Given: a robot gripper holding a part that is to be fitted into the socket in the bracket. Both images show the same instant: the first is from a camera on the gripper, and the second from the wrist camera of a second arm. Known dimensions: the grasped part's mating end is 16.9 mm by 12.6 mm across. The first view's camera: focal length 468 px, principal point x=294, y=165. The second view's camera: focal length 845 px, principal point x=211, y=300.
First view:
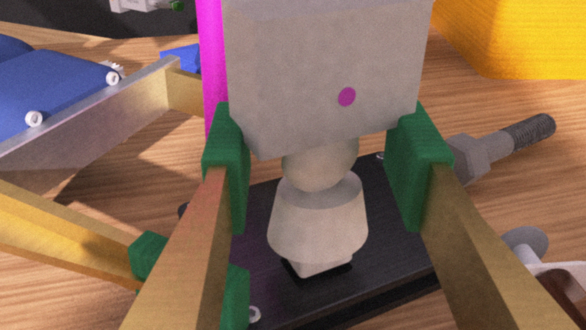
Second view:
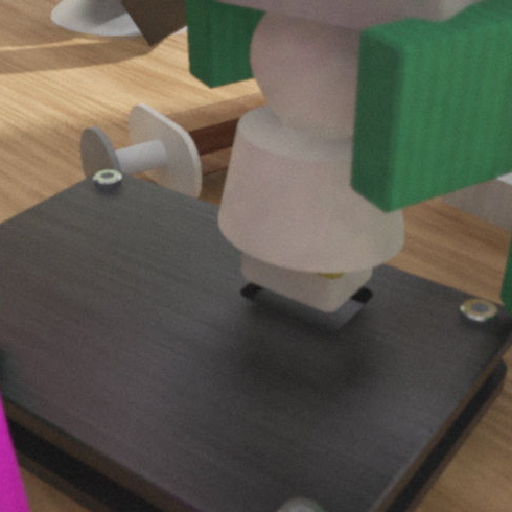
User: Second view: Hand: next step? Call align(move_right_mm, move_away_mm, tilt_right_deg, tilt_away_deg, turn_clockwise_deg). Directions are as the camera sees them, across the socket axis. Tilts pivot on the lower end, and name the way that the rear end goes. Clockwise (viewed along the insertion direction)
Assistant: align(0.2, 0.0, 0, 0, 0)
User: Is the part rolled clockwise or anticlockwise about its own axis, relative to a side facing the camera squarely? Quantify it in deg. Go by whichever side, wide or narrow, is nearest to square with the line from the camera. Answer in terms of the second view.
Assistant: clockwise, 30 deg
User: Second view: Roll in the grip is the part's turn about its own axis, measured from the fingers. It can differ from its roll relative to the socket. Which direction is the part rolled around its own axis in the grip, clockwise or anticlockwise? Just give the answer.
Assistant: anticlockwise
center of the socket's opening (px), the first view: x=316, y=263
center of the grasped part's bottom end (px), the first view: x=316, y=256
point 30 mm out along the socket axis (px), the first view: x=320, y=177
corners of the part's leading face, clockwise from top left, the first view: x=282, y=251, x=330, y=235, x=351, y=260, x=301, y=279
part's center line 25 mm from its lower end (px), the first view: x=320, y=184
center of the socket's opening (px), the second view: x=306, y=292
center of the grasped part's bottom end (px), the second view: x=306, y=277
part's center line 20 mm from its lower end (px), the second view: x=313, y=160
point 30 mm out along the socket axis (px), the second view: x=316, y=111
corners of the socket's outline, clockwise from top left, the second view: x=235, y=293, x=282, y=256, x=377, y=291, x=333, y=334
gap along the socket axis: 3 mm
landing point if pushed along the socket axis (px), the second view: x=305, y=292
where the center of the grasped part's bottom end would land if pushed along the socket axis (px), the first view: x=316, y=263
